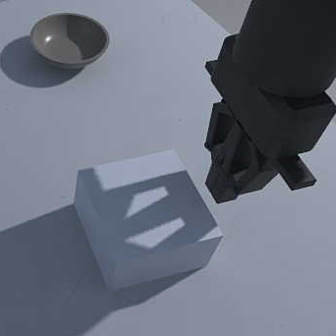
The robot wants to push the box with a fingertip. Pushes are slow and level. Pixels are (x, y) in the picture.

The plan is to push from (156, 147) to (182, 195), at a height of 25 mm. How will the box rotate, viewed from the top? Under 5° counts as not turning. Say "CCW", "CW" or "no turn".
CW

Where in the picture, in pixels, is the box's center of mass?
(142, 218)
